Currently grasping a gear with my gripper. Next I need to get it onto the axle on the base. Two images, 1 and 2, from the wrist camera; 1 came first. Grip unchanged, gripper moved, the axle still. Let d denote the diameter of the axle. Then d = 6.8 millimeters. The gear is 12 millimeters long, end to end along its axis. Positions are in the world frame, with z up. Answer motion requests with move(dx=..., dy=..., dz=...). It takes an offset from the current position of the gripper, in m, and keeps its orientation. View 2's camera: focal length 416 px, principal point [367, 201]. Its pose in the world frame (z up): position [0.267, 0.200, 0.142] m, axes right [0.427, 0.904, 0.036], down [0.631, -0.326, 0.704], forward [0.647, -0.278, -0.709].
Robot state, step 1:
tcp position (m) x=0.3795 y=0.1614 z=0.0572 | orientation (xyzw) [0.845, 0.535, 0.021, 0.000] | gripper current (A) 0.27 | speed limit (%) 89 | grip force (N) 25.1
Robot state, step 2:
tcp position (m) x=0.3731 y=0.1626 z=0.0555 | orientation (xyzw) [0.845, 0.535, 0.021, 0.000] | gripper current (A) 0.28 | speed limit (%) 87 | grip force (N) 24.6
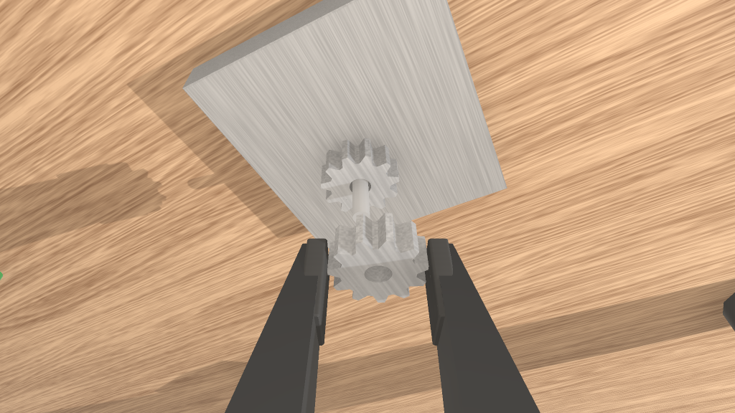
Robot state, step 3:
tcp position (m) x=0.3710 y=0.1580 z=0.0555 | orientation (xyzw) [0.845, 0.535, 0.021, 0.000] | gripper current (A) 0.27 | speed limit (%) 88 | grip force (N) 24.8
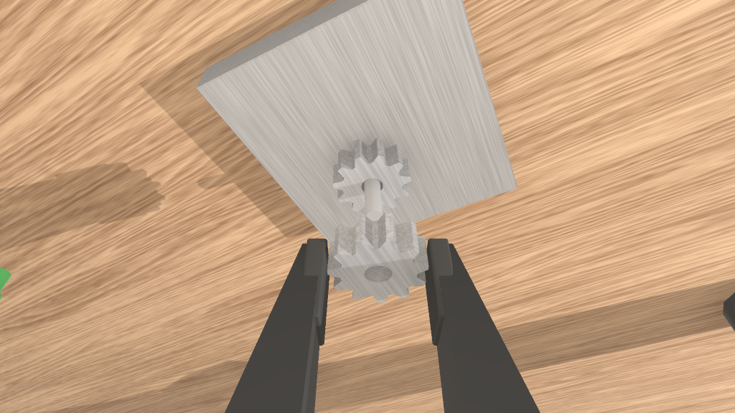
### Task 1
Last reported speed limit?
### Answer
88%
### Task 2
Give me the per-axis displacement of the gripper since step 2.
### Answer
x=-0.0021 y=-0.0046 z=0.0000
